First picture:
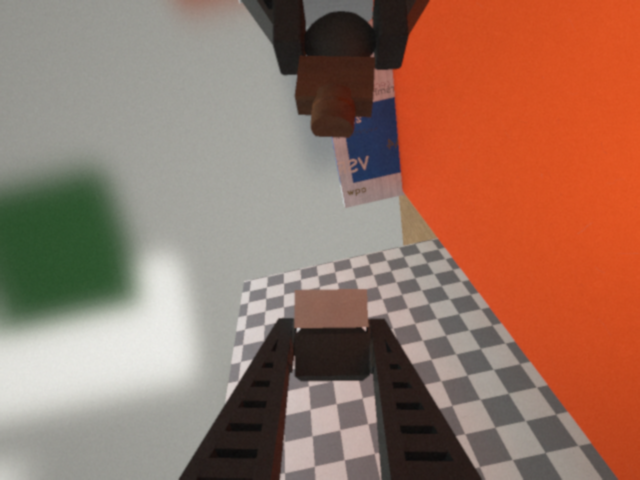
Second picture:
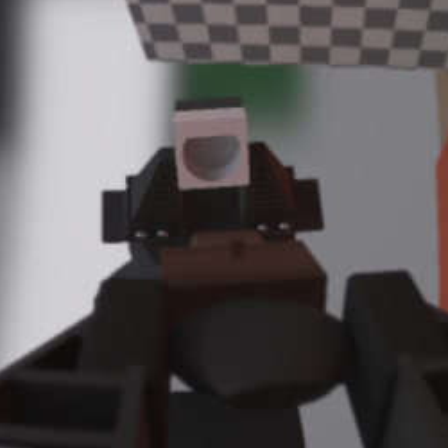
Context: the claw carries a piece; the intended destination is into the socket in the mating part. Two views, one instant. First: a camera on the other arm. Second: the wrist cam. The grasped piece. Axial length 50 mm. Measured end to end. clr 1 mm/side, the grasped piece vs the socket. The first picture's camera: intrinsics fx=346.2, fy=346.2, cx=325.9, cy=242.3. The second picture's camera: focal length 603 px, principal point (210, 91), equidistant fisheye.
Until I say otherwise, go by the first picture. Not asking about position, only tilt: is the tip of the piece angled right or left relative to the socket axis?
left

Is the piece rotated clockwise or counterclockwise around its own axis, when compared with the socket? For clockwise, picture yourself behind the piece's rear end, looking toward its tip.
clockwise

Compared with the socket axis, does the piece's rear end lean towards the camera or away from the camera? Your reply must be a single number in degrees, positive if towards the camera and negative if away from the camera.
-8

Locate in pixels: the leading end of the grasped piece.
(332, 129)

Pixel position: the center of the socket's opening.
(330, 291)

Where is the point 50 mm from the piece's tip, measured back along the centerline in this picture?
(341, 16)

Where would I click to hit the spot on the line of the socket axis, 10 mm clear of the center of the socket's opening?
(329, 258)

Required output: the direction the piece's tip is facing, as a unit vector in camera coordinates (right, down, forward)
[-0.08, 0.95, -0.32]

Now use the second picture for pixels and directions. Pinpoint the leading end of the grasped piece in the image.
(225, 250)

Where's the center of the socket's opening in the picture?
(212, 154)

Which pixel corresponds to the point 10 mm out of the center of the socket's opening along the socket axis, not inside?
(212, 167)

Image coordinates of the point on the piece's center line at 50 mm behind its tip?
(279, 396)

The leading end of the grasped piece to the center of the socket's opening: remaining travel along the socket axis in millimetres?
51.9 mm

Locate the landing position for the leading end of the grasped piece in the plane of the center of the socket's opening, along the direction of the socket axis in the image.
(217, 157)

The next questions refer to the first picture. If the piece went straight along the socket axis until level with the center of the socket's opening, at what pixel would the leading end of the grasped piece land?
(335, 290)

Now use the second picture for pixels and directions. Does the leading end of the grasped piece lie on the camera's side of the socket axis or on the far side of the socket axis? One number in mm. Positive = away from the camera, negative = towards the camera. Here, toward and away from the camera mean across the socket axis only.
1.2

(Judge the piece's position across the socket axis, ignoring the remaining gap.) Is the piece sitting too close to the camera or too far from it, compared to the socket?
Too far
